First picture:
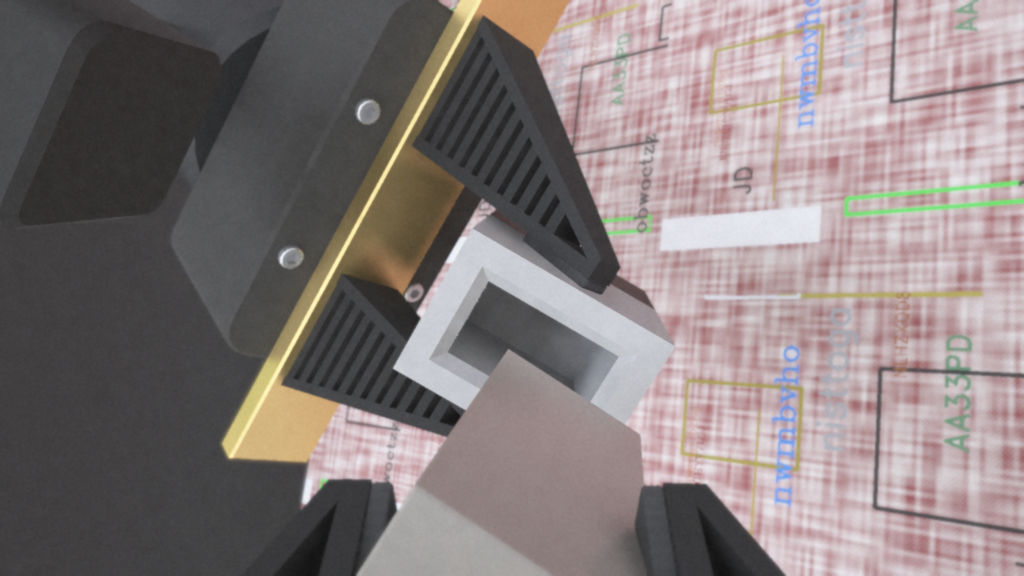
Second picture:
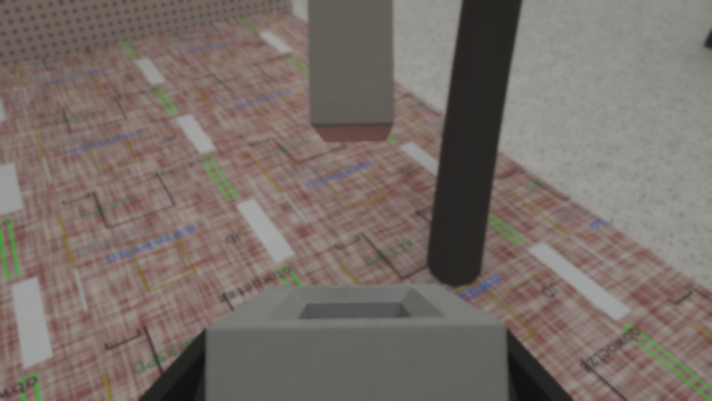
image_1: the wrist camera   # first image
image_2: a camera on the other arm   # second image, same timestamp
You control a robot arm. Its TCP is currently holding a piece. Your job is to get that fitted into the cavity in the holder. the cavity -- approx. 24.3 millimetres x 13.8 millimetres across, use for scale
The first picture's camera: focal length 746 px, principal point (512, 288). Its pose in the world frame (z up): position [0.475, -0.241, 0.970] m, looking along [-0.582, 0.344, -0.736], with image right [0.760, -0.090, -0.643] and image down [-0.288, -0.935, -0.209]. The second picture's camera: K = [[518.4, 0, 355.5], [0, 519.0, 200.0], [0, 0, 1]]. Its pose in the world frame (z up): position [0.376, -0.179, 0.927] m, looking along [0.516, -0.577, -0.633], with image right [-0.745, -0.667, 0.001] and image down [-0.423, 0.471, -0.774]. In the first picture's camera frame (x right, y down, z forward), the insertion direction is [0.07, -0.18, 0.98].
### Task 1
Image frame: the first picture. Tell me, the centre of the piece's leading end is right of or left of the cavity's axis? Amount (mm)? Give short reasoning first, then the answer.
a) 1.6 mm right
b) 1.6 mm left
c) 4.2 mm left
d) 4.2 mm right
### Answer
Leading end at (554, 420), cavity at (531, 357)
Gap along the axis ≈ 21.5 mm
Pushed straight in, it lands at (556, 373)
Its miss has a component of 26.4 px right
Scale that way ≈ 6.25 px/mm
Offset = 26.4 / 6.25 = 4.2 mm
So: d
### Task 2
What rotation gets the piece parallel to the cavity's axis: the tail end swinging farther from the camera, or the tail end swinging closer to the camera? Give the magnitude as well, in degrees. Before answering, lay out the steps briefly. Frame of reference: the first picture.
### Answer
Leading end at (554, 420)
30 mm back along its center line: (525, 520)
If it were straight, that would be at (548, 535)
The difference has a component of 10.8 px closer to the camera
At about 9.98 px/mm, that's 10.8 / 9.98 = 1.1 mm
Its tail end leans asin(1.1 / 30) = 2° that way, so its leading end points farther from the camera
So: Farther, 2°
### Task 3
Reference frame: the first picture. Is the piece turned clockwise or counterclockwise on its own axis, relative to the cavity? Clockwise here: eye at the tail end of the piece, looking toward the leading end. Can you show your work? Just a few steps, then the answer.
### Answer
Across its leading end, its midline runs from (489, 378) to (619, 463)
Matched to the cavity, that would run from (488, 380) to (620, 461)
So it's rolled about 2° clockwise
So: Clockwise
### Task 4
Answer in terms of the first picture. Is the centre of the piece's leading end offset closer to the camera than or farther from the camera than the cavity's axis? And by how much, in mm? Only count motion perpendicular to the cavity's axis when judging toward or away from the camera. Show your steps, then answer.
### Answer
The first picture: leading end at (554, 420), cavity at (531, 357)
The second picture: leading end at (353, 135), cavity at (354, 299)
Let g be the gap along the axis, d the offset away from the first picture's camera, and s the offset to the right in the first picture
s ≈ 4.2 mm
In the first picture it looks 7.7 mm out along the axis: 0.27 g + 0.96 d - 0.06 s = 7.7
In the second picture it looks 21.9 mm out along the axis: 0.99 g + 0.05 d + 0.12 s = 21.9
Solving: g = 21.5 mm, d = 2.2 mm
So: Farther, 2.2 mm
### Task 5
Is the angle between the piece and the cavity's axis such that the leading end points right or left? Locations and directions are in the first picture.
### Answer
Right
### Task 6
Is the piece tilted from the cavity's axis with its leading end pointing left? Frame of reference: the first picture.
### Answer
No
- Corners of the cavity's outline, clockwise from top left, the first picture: (487, 283), (619, 359), (575, 430), (445, 355)
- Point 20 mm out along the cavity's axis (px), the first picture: (524, 397)
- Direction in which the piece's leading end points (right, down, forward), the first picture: [0.14, -0.13, 0.98]
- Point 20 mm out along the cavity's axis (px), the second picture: (352, 139)
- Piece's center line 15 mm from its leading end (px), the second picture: (352, 23)
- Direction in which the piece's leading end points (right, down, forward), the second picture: [0.01, 1.00, 0.02]
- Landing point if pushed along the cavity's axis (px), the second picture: (355, 295)
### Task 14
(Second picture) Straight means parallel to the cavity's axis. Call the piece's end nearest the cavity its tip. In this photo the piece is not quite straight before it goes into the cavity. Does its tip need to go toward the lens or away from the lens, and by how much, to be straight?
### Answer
Toward the lens, 5°
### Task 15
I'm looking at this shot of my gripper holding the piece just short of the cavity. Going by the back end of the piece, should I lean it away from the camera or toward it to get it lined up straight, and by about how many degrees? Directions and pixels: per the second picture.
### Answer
Away from the camera, 5°
